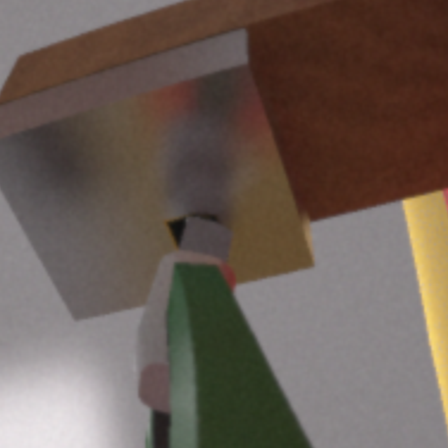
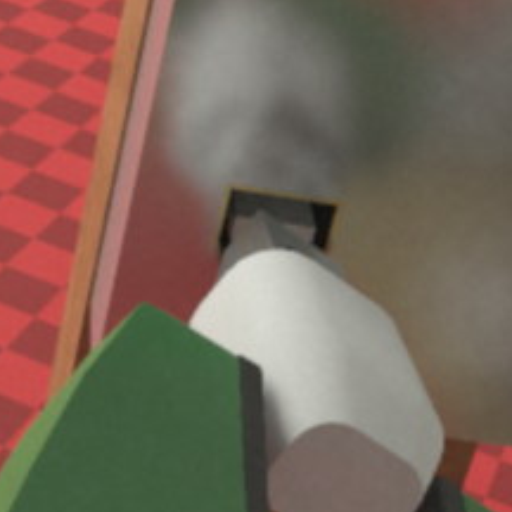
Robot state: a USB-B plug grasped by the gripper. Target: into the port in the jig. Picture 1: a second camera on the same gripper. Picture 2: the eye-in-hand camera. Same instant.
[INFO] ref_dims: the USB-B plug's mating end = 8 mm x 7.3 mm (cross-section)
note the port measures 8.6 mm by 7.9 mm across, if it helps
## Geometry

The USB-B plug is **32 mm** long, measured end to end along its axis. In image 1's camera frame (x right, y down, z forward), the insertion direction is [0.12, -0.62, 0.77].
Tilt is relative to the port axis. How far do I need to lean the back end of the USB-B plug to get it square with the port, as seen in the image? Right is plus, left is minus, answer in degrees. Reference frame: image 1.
8°

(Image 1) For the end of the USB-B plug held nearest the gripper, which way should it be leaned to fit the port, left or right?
right

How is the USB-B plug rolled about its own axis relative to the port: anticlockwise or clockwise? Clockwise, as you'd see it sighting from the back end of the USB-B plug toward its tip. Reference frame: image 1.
clockwise

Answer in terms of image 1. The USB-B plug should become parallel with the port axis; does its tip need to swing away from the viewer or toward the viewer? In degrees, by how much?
away, 1 deg
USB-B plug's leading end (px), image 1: [208, 239]
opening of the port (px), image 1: [198, 236]
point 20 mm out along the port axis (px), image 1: [192, 320]
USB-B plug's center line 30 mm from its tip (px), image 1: [170, 377]
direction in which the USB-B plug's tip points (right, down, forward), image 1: [0.25, -0.63, 0.74]
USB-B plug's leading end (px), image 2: [270, 269]
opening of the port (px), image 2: [273, 239]
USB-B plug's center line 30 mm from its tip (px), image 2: [337, 470]
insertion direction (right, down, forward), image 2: [-0.05, -0.51, 0.86]
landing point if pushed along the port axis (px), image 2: [268, 258]
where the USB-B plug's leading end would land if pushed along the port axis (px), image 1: [208, 233]

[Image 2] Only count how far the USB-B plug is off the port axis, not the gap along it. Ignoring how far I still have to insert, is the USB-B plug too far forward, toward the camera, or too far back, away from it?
It's too far back.

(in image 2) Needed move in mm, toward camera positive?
1.7 mm
